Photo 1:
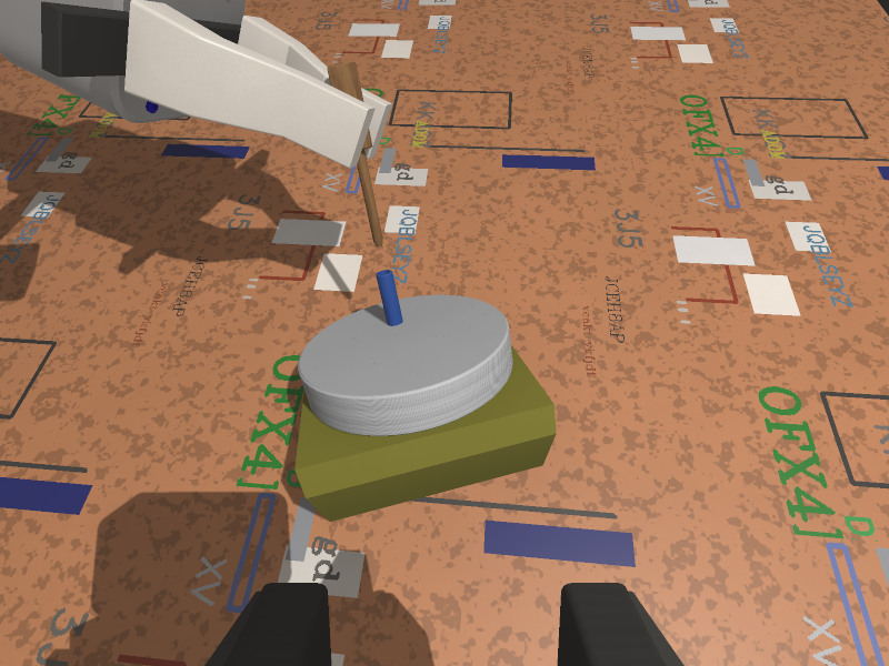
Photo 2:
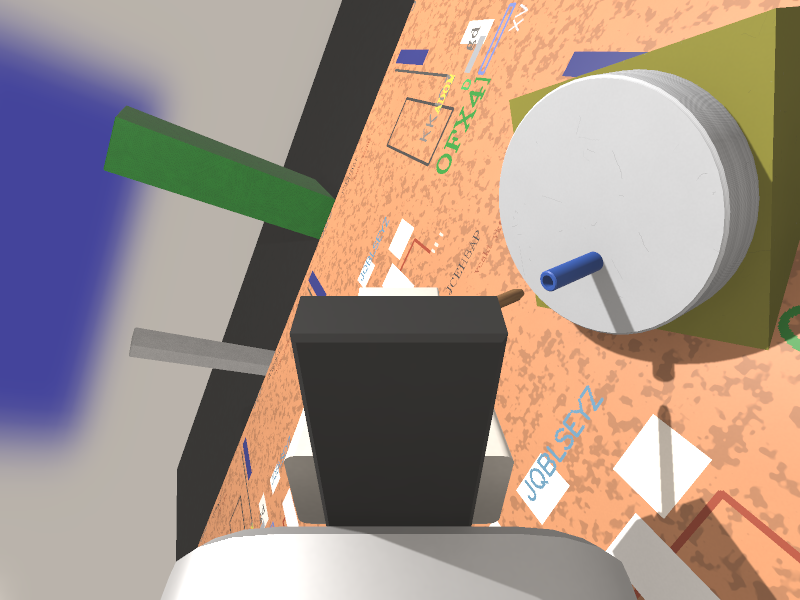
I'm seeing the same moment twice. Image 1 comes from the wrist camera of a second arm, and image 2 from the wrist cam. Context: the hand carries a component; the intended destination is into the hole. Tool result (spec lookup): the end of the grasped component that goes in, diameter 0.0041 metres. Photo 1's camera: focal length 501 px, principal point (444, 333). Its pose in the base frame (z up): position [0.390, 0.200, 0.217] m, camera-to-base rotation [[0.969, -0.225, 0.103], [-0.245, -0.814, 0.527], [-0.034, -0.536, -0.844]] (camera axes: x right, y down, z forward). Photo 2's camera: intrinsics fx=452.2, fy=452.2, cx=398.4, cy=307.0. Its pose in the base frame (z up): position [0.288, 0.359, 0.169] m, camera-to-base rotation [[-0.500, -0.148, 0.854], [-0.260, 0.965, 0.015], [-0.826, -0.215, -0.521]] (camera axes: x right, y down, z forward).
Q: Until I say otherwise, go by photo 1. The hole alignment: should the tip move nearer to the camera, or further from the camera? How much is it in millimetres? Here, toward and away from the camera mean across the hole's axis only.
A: 0.1 mm nearer

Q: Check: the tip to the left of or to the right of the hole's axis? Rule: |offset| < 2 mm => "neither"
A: neither

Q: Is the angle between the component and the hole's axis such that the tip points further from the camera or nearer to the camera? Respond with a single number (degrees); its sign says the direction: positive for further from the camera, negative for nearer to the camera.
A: 0.3

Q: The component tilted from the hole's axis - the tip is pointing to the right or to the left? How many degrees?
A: 0.7° left

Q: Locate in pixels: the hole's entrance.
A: (383, 272)

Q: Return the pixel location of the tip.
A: (379, 246)

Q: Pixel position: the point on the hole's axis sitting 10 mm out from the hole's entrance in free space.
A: (378, 250)

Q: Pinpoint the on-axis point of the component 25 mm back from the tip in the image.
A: (366, 185)

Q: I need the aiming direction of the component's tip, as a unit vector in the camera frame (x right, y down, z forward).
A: [0.15, 0.88, 0.44]

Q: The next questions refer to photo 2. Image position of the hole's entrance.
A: (547, 281)

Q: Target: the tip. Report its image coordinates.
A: (521, 292)

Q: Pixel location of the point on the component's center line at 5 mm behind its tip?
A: (509, 297)

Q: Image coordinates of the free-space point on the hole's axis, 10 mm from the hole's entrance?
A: (526, 290)

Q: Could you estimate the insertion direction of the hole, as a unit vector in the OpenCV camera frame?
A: [0.84, -0.33, 0.43]

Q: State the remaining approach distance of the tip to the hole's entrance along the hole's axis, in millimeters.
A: 11.5 mm

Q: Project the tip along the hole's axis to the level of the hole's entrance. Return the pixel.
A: (546, 281)

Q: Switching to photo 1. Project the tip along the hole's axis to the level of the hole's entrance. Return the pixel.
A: (385, 272)

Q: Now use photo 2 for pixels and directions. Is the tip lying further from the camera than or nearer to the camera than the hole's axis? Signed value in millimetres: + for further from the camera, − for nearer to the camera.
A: 0.6
